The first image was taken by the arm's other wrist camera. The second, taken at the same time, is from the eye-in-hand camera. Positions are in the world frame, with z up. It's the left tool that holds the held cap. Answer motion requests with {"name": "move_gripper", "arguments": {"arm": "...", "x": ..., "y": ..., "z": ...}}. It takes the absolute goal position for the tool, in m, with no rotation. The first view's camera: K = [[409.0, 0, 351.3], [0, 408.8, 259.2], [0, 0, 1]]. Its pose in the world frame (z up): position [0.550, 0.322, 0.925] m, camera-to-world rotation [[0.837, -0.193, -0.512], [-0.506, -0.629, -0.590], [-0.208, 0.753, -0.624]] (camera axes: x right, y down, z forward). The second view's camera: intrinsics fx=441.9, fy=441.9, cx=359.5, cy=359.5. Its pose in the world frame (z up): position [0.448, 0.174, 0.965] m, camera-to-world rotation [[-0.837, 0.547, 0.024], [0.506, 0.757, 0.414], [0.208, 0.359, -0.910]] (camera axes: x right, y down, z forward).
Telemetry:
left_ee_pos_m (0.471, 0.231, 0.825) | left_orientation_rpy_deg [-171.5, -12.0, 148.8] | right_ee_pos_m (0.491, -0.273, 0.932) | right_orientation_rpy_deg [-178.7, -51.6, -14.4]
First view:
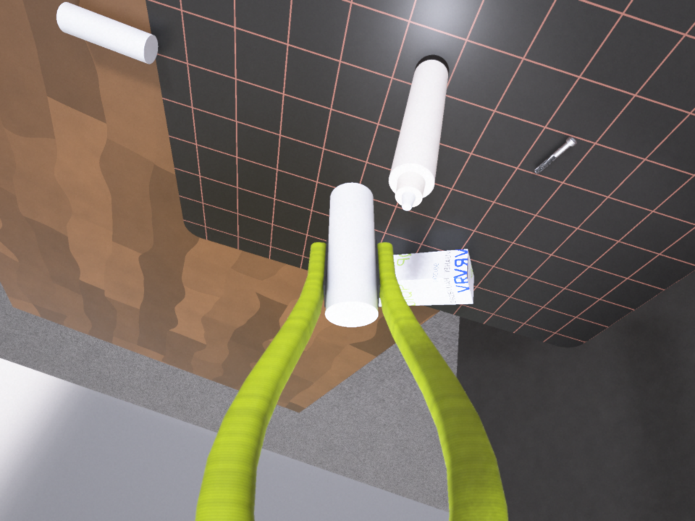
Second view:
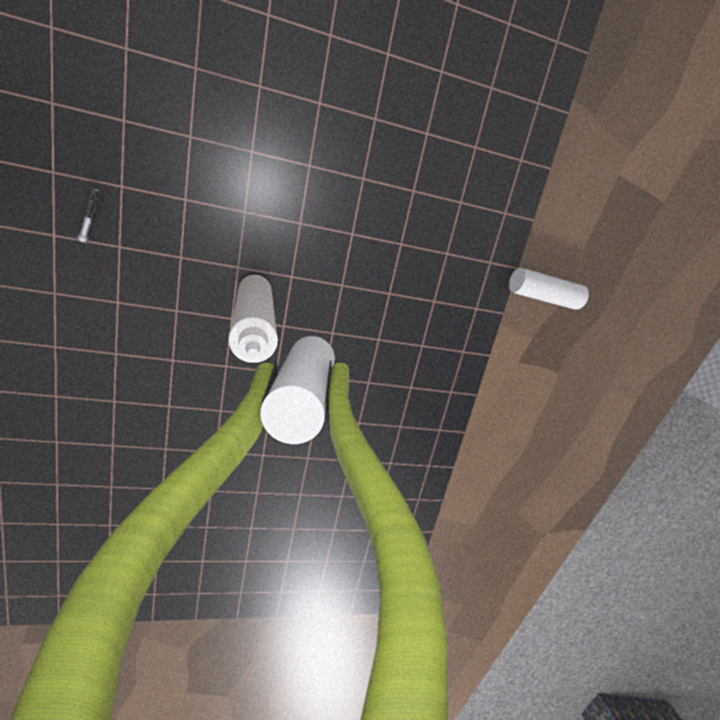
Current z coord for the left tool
0.825 m
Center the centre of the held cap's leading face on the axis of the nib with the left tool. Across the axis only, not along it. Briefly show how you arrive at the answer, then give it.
Now at (0.471, 0.231, 0.825)
Move by (0.018, -0.014, 0.000)
x: 0.471 + 0.018 = 0.489
y: 0.231 - 0.014 = 0.217
z: 0.825 + 0.000 = 0.825
So: {"name": "move_gripper", "arguments": {"arm": "left", "x": 0.489, "y": 0.217, "z": 0.825}}
